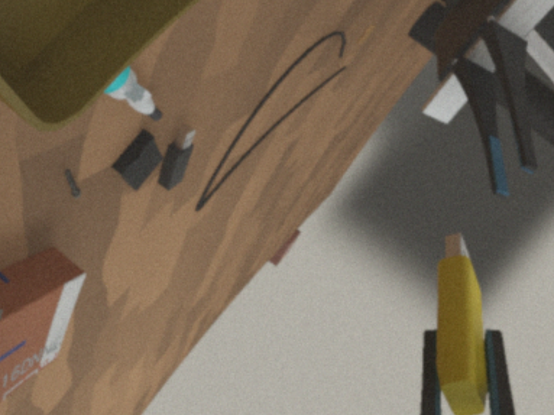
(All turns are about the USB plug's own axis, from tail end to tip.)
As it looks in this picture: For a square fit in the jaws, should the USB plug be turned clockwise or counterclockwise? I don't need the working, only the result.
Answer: clockwise

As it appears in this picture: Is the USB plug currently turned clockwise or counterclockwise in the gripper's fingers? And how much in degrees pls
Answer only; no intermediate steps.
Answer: 18° counterclockwise

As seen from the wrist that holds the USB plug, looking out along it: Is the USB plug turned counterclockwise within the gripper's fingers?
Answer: yes
